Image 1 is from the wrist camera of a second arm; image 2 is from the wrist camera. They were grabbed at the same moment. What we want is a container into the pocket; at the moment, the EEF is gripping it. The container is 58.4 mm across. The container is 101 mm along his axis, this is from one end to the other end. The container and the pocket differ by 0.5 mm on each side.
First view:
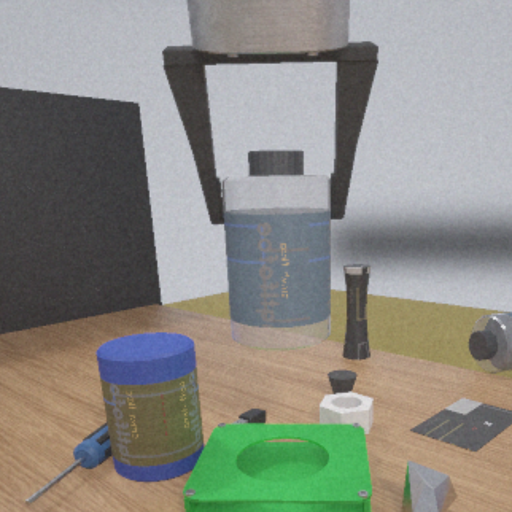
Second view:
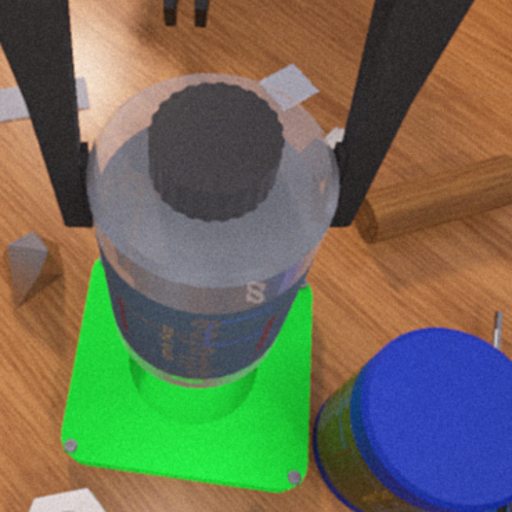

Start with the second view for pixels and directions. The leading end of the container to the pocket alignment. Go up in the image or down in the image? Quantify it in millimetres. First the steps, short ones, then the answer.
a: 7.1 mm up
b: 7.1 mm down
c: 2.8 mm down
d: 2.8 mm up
Leading end at [197, 306], pocket at [193, 358]
Gap along the axis ≈ 78.9 mm
Pushed straight in, it lands at [188, 364]
Its miss has a component of 6.0 px down in the image
Scale that way ≈ 2.14 px/mm
Offset = 6.0 / 2.14 = 2.8 mm
Answer: d

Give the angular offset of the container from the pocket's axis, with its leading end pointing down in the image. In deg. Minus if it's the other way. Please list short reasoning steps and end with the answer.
Leading end at [197, 306]
50 mm back along its center line: [203, 243]
If it were straight, that would be at [205, 247]
The difference has a component of 4.1 px up in the image
At about 3.22 px/mm, that's 4.1 / 3.22 = 1.3 mm
Its back end leans asin(1.3 / 50) = 1° that way, so its leading end points down in the image
Answer: +1

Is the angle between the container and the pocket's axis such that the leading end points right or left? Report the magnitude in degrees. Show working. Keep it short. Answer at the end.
Leading end at [197, 306]
50 mm back along its center line: [203, 243]
If it were straight, that would be at [205, 247]
The difference has a component of 1.6 px left
At about 3.54 px/mm, that's 1.6 / 3.54 = 0.5 mm
Its back end leans asin(0.5 / 50) = 1° that way, so its leading end points right
Answer: 1° right
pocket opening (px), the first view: [282, 457]
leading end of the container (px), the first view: [281, 336]
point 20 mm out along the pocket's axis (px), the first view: [281, 428]
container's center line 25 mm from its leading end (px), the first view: [279, 294]
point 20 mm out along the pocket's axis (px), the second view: [195, 346]
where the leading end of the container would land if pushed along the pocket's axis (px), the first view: [285, 455]

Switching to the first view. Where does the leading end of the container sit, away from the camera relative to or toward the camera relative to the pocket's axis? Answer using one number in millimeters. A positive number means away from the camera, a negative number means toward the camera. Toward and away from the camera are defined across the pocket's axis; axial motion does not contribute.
+2.9

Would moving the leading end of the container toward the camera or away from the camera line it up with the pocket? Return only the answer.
toward

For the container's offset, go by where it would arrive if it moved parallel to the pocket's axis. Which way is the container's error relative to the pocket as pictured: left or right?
Right

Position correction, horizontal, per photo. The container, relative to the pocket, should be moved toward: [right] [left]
Left

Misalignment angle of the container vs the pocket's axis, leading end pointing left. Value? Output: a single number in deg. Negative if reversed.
+1

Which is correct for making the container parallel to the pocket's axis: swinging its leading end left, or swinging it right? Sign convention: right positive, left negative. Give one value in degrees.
+1
